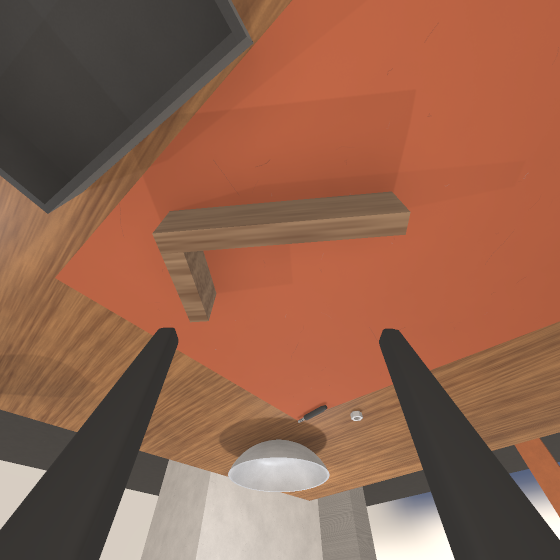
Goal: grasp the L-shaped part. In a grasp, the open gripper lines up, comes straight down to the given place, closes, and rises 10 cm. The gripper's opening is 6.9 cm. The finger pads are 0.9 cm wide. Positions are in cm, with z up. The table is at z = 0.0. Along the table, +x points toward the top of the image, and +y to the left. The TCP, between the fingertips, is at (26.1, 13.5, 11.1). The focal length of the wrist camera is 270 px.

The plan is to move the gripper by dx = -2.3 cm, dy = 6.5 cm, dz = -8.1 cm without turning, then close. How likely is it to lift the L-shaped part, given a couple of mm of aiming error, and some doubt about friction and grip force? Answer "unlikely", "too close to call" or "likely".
too close to call

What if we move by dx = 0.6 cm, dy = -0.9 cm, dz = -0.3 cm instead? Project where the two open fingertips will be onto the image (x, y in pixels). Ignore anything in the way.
(202, 314) and (409, 315)

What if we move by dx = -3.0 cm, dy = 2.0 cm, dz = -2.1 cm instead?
(162, 341) and (309, 342)

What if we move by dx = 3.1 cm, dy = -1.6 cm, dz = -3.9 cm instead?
(229, 202) and (409, 203)

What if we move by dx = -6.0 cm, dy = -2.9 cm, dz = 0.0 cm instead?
(268, 418) and (413, 419)

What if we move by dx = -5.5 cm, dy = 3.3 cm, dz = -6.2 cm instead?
(175, 316) and (282, 317)

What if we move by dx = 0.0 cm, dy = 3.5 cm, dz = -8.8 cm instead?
(162, 219) and (278, 220)

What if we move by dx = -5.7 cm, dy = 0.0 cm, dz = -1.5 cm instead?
(211, 385) and (346, 386)
